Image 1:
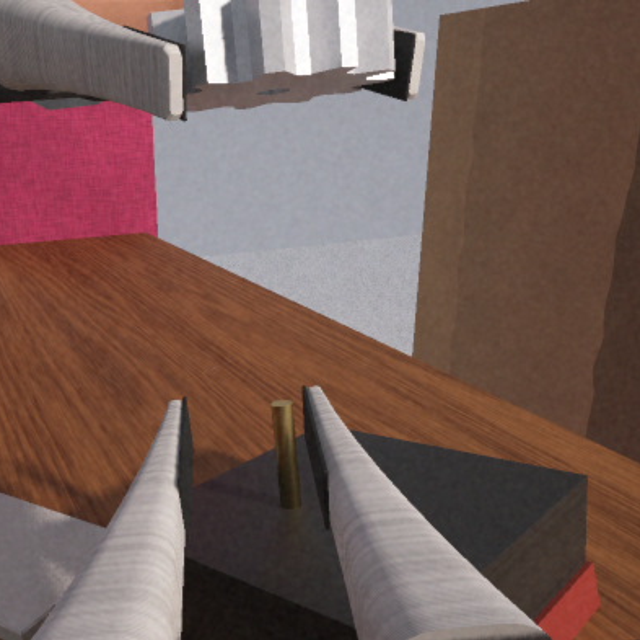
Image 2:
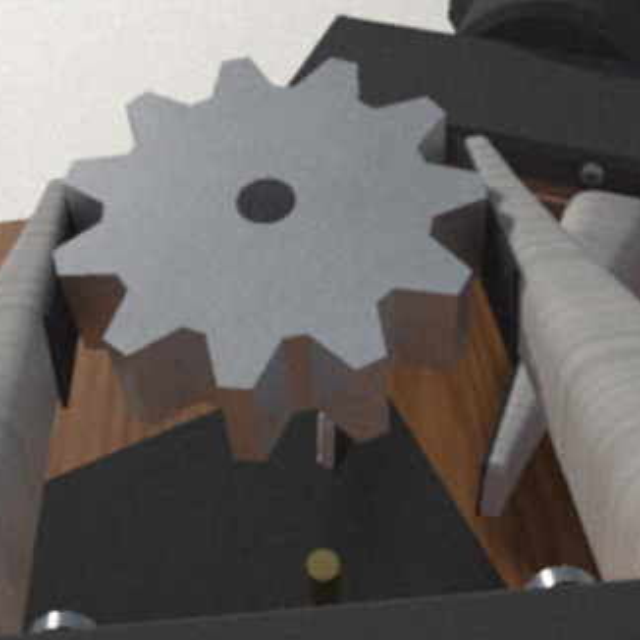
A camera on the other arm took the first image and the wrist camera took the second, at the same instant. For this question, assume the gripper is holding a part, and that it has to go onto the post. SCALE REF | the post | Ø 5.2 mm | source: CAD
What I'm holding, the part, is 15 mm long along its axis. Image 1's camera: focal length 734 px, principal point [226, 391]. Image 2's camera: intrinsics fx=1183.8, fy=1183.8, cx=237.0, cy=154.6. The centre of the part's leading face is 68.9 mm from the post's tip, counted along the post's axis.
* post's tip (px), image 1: [281, 403]
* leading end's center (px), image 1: [273, 91]
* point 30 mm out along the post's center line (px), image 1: [269, 278]
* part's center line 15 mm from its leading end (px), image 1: [266, 13]
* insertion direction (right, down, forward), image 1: [0.11, 0.95, 0.28]
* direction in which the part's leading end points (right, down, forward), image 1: [0.11, 0.96, 0.25]
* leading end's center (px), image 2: [276, 279]
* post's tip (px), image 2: [323, 564]
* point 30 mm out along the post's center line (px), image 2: [314, 471]
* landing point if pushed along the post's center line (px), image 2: [305, 536]
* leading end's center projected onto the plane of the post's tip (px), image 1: [300, 406]
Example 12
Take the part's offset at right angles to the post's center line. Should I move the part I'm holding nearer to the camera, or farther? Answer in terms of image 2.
I should move it nearer.
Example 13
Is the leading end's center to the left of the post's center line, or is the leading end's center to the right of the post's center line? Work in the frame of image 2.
left
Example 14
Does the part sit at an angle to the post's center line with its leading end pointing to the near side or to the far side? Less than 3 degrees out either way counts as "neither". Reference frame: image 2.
neither
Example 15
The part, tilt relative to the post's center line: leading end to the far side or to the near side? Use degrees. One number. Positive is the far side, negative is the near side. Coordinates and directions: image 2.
1
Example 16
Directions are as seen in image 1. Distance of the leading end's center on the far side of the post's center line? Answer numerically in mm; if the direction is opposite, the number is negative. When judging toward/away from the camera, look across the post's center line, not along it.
-3.4
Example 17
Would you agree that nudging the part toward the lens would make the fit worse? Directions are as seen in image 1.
Yes
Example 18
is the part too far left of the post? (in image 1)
no
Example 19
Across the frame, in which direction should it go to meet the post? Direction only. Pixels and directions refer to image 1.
left
